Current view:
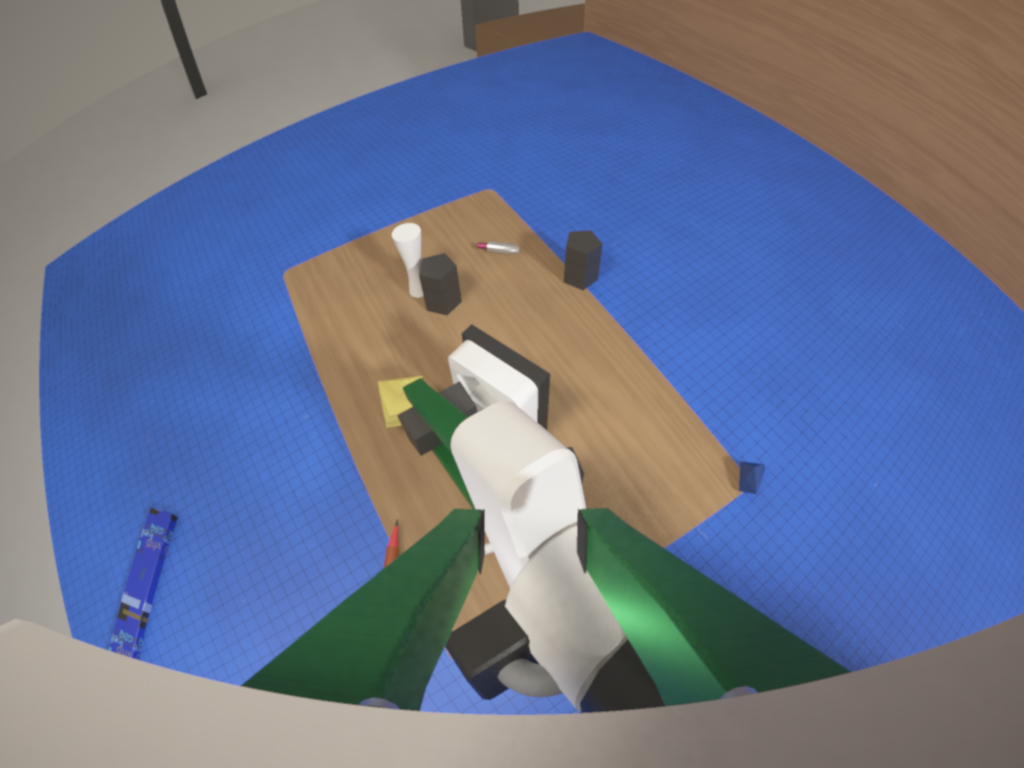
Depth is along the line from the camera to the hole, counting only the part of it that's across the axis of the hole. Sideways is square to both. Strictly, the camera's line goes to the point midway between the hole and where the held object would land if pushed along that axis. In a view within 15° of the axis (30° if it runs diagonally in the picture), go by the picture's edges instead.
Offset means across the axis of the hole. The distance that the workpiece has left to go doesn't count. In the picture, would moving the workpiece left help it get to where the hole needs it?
No
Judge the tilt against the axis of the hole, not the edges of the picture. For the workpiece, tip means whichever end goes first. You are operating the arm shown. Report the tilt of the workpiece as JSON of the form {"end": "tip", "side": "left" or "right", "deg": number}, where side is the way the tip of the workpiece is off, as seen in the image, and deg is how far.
{"end": "tip", "side": "right", "deg": 16}
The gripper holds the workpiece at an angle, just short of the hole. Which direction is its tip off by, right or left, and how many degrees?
Right, 16 degrees
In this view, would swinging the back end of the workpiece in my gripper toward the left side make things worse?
Yes
